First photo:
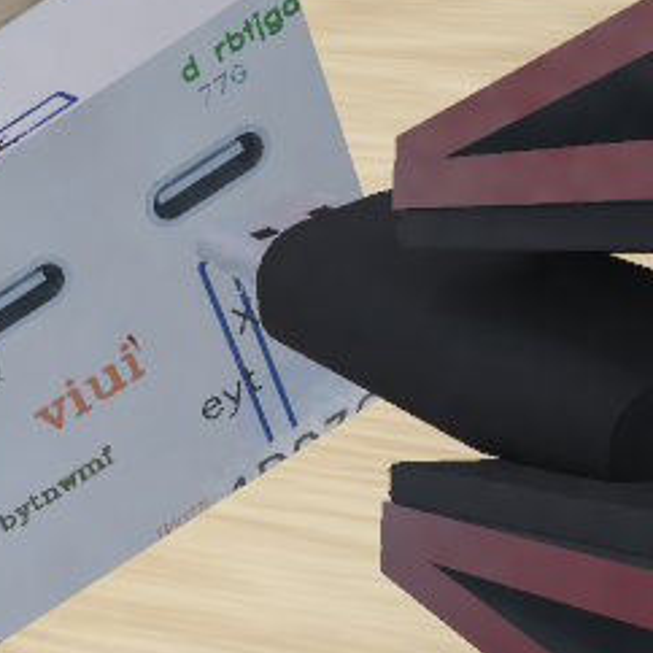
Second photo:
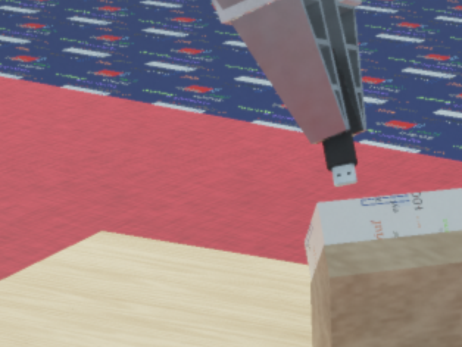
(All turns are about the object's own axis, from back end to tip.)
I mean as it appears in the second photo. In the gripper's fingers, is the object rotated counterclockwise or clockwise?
clockwise
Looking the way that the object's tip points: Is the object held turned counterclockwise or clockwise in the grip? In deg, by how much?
counterclockwise, 21.9°
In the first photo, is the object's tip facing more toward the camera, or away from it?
away
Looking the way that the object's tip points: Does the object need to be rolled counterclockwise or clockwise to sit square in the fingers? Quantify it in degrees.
clockwise, 21.9°
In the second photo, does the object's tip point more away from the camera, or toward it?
toward
